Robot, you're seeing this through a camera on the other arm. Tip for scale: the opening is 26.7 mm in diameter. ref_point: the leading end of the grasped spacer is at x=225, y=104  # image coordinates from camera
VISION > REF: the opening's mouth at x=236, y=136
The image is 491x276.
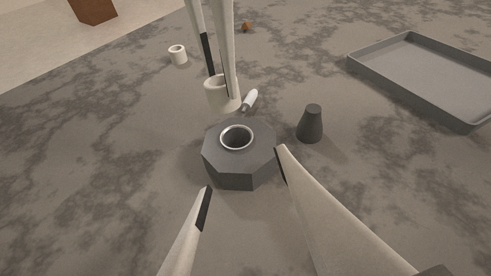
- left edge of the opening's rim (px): x=222, y=138
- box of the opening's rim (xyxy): [222, 126, 250, 147]
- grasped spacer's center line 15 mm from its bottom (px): x=221, y=88
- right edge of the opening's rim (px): x=250, y=134
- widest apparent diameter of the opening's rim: 28 px
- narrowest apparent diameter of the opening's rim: 20 px
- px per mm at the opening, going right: 1.1
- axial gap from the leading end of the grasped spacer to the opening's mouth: 40.4 mm
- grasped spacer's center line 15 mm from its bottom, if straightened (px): x=223, y=89
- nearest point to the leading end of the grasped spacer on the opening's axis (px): x=231, y=103

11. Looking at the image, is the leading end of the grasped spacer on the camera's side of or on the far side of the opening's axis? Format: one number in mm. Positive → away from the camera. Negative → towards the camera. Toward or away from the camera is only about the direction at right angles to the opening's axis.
-1.1

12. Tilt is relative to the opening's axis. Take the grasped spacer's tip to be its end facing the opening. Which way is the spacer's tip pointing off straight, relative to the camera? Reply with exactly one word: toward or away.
toward
